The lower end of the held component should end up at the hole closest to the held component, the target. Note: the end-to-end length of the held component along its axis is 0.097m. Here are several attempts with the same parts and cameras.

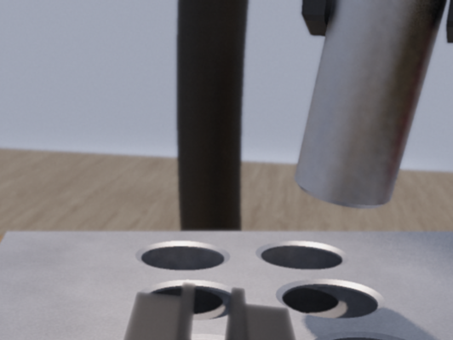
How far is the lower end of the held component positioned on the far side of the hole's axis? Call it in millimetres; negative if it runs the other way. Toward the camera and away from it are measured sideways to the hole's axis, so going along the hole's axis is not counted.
4.6
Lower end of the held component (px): (341, 192)

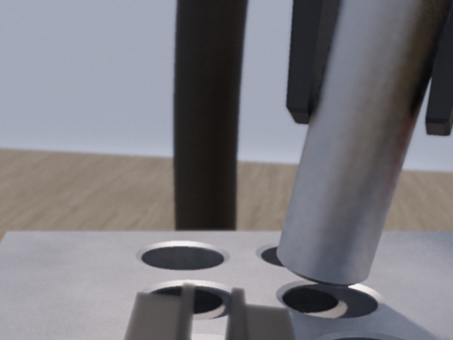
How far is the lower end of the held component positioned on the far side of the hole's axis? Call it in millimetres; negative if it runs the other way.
5.6
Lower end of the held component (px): (321, 267)
